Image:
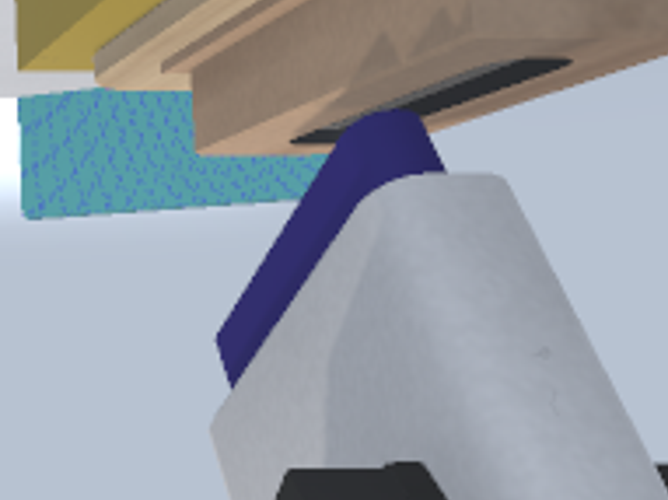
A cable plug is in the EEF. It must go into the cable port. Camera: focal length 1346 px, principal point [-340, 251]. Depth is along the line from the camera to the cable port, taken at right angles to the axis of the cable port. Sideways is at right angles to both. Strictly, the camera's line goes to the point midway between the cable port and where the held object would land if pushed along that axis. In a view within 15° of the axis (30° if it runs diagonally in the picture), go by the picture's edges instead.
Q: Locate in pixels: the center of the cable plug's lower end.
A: [306, 241]
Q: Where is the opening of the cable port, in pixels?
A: [411, 107]
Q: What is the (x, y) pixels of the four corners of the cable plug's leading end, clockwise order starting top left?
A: [353, 110], [433, 109], [269, 345], [206, 346]
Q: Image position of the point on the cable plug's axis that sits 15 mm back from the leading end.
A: [372, 411]
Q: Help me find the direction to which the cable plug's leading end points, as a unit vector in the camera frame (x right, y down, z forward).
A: [-0.02, -0.80, 0.60]
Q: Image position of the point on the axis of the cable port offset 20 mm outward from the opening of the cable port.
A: [430, 368]
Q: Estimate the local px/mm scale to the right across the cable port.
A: 14.9
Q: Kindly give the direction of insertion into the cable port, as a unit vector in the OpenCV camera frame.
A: [-0.01, -0.99, 0.11]
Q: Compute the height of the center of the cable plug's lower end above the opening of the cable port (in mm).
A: 10.1 mm
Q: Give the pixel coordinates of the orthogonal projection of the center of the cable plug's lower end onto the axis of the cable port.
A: [420, 238]
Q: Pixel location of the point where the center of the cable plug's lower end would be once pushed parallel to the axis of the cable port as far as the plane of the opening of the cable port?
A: [298, 113]
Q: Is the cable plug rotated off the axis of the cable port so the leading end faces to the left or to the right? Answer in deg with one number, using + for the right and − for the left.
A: -14
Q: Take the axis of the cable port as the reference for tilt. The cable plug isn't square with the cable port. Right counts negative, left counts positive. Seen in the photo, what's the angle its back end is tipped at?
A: -14°
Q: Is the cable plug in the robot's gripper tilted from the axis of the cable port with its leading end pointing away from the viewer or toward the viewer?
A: Away
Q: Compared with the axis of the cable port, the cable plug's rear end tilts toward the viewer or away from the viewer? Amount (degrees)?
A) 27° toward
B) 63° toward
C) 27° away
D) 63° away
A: A
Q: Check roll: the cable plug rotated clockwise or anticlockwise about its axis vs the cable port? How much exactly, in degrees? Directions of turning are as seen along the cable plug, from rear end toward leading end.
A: 0°
